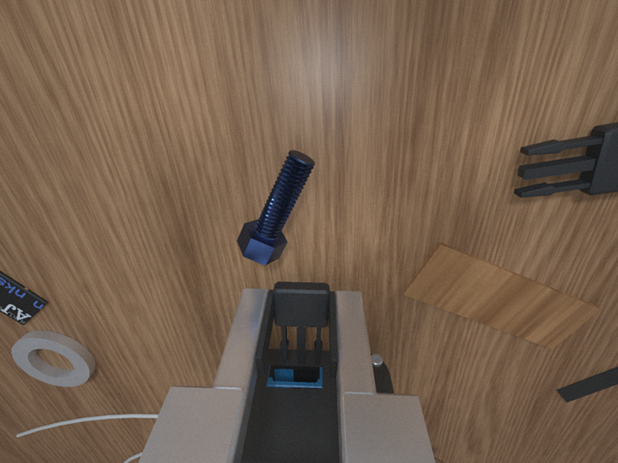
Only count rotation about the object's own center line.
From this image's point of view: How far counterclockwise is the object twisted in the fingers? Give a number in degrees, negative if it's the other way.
0
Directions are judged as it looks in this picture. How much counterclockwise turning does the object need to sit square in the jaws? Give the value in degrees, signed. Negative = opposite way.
0
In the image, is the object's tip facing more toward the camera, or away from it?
away
